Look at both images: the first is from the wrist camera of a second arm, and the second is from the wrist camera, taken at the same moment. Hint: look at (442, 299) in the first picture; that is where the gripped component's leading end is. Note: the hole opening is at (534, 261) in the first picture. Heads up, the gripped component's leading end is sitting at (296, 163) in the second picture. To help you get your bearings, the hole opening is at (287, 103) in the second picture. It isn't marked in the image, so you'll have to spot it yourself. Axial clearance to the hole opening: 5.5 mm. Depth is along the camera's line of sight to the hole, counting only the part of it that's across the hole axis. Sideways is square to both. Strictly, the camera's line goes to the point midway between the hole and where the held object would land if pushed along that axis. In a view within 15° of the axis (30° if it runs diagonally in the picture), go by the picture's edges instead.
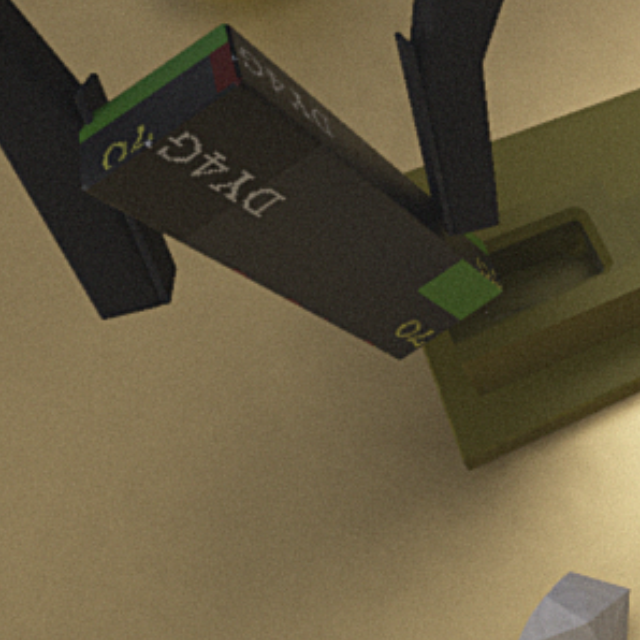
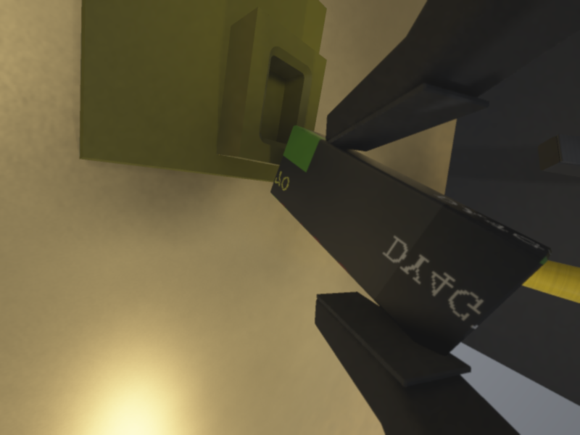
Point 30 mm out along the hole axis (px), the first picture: (505, 169)
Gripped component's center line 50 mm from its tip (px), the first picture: (233, 156)
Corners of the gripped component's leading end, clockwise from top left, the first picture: (384, 308), (481, 242), (503, 290), (401, 360)
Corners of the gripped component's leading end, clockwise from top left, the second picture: (293, 125), (323, 135), (298, 194), (270, 191)
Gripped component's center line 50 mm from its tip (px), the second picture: (426, 259)
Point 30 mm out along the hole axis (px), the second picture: (365, 92)
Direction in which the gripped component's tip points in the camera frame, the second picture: [-0.53, -0.53, 0.66]
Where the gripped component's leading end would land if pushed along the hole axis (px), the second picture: (286, 162)
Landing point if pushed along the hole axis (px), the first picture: (449, 313)
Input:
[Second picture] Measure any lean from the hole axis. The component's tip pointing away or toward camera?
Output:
away
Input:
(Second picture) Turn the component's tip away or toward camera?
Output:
toward
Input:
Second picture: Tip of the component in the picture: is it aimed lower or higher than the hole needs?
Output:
higher
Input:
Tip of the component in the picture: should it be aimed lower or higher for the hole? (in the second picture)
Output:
lower
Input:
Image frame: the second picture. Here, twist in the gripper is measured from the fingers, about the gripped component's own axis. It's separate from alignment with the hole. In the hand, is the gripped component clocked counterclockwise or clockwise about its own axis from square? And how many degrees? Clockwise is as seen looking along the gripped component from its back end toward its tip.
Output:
Counterclockwise, 1.1°
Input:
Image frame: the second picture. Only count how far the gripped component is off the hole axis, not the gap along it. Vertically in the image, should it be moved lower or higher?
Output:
Higher
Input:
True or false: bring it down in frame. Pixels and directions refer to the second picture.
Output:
False
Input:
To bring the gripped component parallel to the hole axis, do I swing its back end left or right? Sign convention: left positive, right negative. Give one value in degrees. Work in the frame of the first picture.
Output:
-18.8
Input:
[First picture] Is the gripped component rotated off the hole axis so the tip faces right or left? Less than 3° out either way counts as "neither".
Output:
Right
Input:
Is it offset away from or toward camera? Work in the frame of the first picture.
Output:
Toward
